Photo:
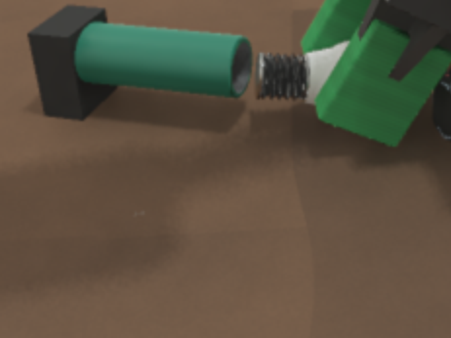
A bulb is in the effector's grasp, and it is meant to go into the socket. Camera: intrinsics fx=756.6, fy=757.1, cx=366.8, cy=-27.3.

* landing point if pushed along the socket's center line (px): (239, 73)
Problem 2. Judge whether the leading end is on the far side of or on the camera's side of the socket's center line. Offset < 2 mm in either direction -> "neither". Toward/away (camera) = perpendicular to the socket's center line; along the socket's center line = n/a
neither
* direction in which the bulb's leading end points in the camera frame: [-0.97, -0.07, -0.24]
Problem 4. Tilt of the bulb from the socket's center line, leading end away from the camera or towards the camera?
towards
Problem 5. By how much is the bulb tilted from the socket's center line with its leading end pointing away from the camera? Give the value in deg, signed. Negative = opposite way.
-26.0
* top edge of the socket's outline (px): (244, 41)
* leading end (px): (257, 75)
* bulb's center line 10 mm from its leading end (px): (297, 77)
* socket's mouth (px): (241, 67)
